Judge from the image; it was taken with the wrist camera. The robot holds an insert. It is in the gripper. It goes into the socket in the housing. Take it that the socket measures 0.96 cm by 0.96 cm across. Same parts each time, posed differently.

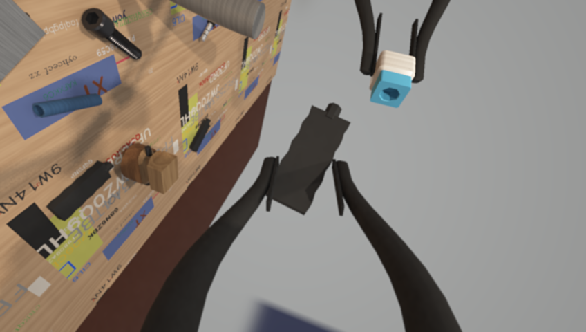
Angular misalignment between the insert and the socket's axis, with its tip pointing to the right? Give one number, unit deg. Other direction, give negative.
13.2
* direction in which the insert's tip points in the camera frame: [0.45, -0.83, 0.33]

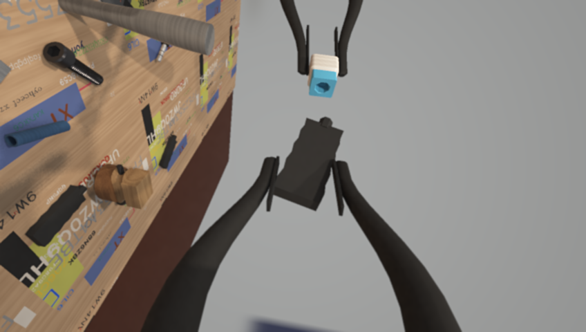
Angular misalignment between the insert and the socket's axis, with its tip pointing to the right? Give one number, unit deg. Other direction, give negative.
12.9
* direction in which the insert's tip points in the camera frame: [0.31, -0.67, 0.67]

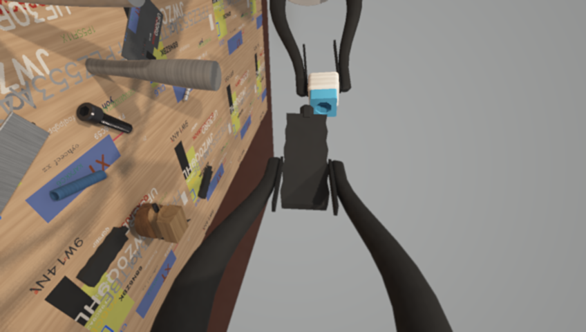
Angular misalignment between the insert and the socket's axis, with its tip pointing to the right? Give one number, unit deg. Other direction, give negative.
-0.6
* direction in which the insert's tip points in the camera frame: [0.05, -0.85, 0.52]

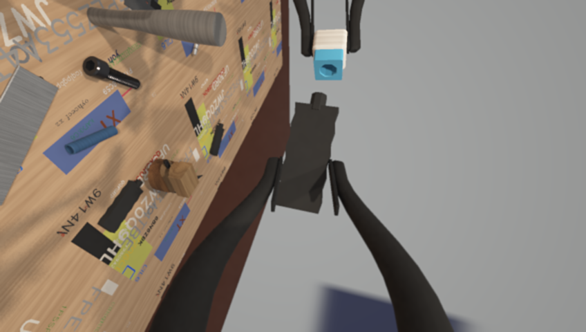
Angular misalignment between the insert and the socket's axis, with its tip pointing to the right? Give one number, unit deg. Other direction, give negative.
5.3
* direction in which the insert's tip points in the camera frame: [0.20, -0.97, 0.15]

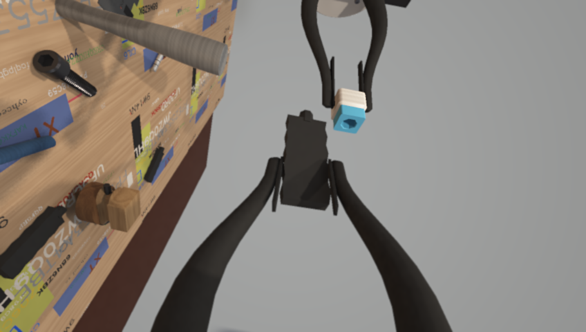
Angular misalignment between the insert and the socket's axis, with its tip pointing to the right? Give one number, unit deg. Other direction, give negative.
-2.1
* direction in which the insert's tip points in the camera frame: [0.04, -0.78, 0.62]

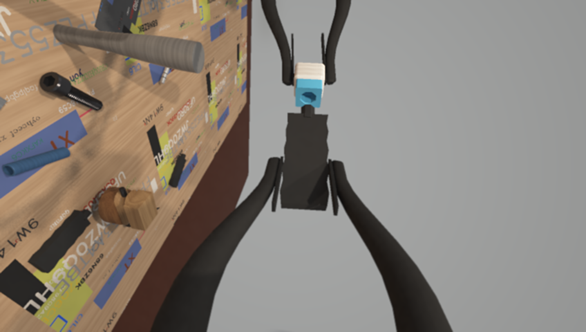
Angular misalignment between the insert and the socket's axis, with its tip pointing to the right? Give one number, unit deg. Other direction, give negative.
0.0
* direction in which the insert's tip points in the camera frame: [0.06, -0.85, 0.52]

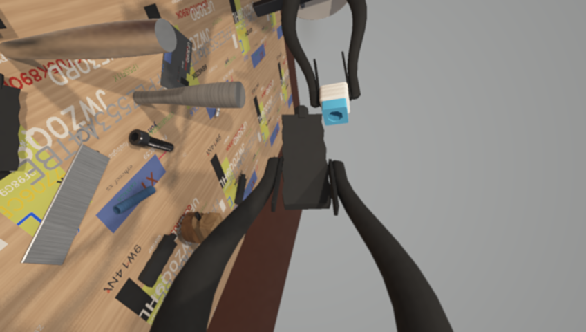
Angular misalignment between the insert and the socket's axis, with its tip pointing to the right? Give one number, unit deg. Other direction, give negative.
-5.3
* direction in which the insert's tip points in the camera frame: [-0.03, -0.84, 0.54]

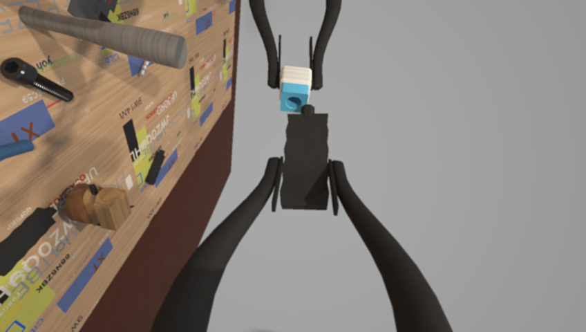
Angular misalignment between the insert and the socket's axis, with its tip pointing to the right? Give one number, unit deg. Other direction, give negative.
0.0
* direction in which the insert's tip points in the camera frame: [0.06, -0.85, 0.52]
